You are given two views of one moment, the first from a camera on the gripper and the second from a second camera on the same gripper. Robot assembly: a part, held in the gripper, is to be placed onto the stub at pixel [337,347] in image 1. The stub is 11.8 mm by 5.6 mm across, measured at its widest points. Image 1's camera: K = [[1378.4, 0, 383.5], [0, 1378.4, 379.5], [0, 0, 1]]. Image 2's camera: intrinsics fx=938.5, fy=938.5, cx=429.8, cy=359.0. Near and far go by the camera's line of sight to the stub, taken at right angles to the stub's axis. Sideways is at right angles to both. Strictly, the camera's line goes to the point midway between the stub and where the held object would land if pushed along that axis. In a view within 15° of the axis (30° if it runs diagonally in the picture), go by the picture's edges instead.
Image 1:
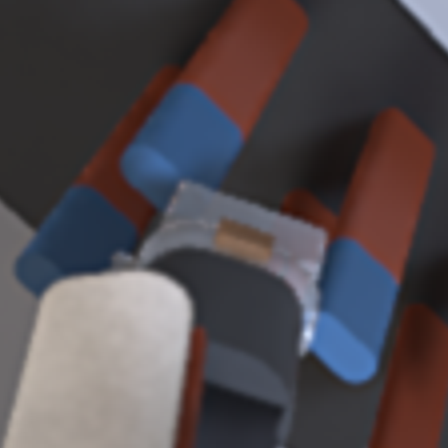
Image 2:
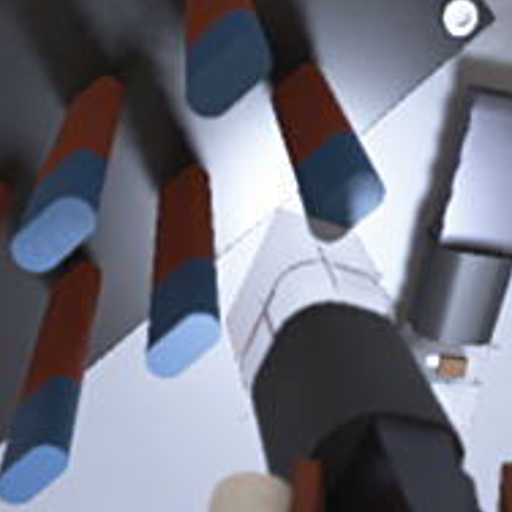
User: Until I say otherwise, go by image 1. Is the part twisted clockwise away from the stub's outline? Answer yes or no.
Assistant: No
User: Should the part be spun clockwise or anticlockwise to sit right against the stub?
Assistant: clockwise
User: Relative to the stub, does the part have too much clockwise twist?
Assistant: No.
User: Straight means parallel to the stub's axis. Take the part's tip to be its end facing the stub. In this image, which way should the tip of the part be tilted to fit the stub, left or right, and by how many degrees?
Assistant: Right, 4 degrees
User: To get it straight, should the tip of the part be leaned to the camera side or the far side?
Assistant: Lean it 8° to the camera side.
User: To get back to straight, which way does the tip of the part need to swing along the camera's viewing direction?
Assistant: Toward the camera
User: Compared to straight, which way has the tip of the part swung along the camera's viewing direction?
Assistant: Away from the camera
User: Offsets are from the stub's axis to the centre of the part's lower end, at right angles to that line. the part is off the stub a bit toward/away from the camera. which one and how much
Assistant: toward, 9.0 mm
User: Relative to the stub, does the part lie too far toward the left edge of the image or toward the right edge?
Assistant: It lies too far toward the left edge.
